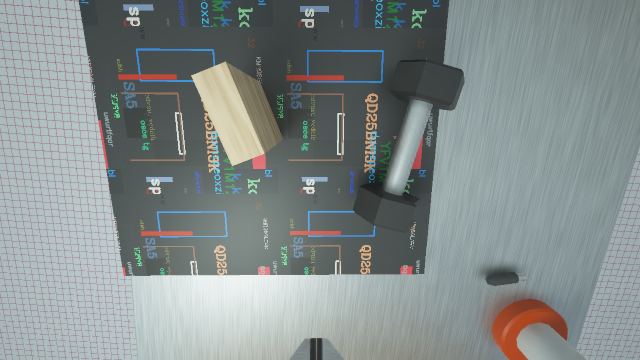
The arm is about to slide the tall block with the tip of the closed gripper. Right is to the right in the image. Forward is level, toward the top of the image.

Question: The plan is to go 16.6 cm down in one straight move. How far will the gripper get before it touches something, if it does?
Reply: All the way
